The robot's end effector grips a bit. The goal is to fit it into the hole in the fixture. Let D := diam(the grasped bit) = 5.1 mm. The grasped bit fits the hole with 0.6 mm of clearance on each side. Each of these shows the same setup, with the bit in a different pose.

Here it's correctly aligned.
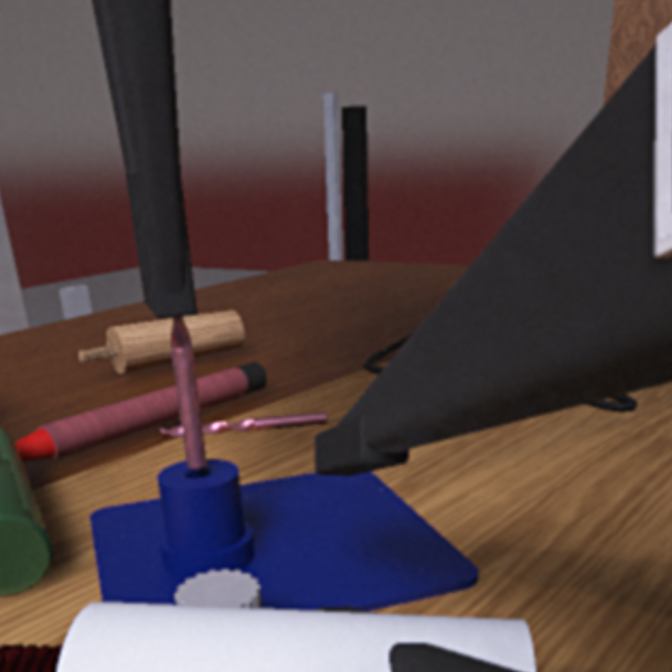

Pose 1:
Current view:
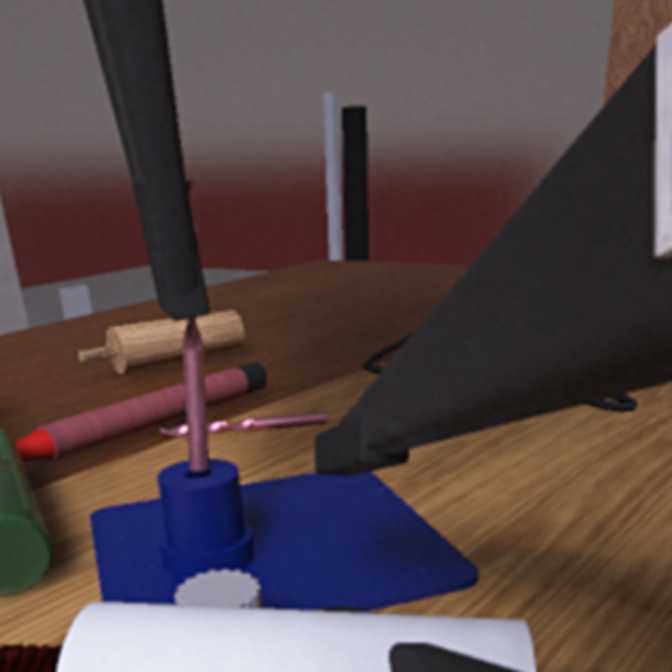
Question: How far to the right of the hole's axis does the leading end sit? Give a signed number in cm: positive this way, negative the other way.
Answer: 0.05

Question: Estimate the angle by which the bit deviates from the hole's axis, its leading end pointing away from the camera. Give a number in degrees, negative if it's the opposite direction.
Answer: -6

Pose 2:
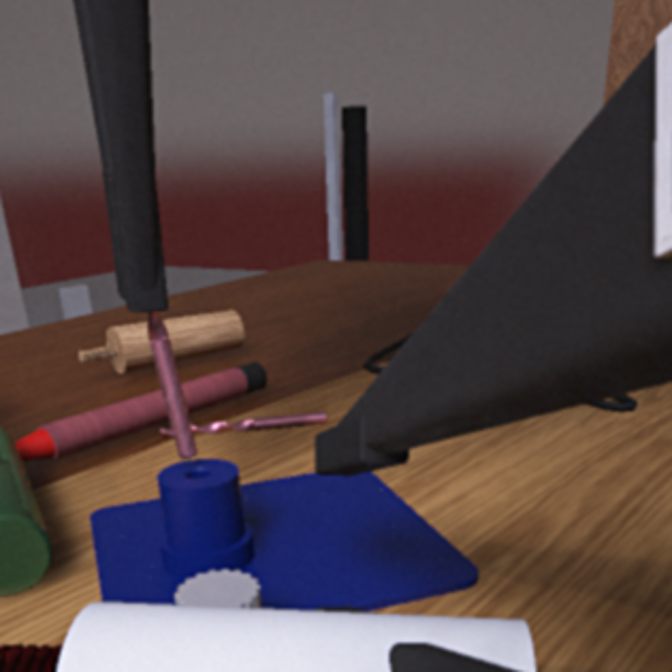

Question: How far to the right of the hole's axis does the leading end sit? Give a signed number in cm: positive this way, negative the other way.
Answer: -0.18

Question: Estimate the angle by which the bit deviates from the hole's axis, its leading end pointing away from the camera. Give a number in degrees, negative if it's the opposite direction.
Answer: -7

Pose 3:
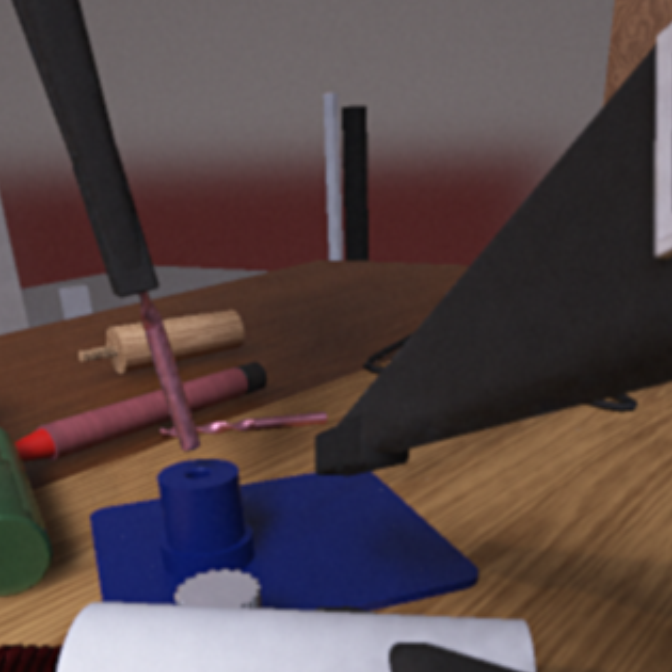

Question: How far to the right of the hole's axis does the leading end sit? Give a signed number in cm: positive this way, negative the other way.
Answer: -0.08

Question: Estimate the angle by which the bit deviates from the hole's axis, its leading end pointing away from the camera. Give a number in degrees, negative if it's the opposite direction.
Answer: -5

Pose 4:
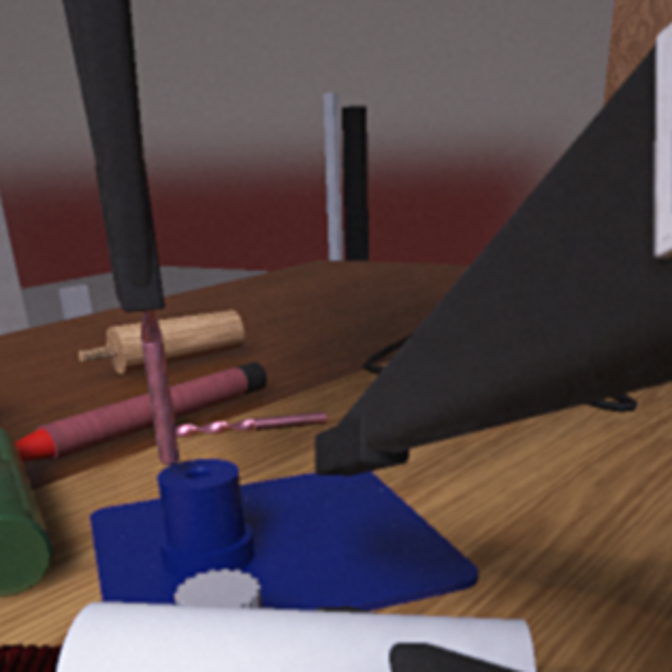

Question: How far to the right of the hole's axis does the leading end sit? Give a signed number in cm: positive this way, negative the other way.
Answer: -0.67

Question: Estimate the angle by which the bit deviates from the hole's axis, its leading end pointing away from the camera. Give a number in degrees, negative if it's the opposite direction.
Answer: 0

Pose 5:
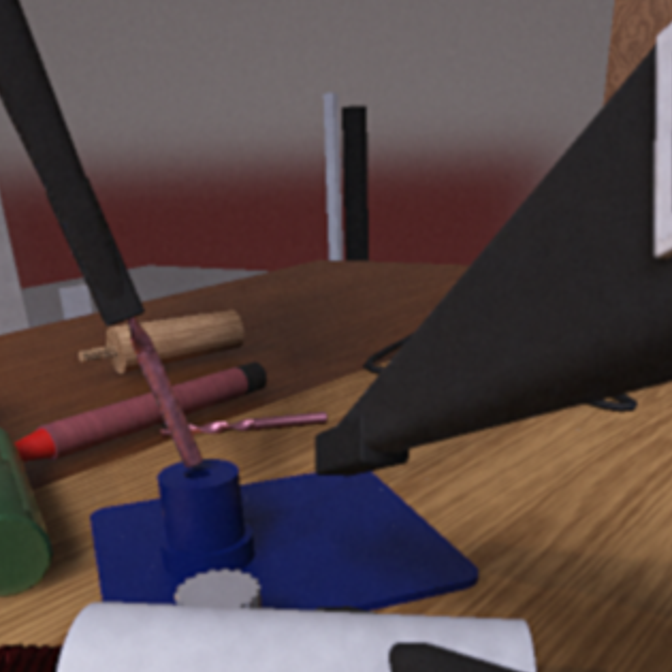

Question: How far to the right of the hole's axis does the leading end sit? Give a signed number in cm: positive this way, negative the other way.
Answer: -0.06

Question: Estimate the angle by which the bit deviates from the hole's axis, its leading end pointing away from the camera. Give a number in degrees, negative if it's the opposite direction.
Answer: -4
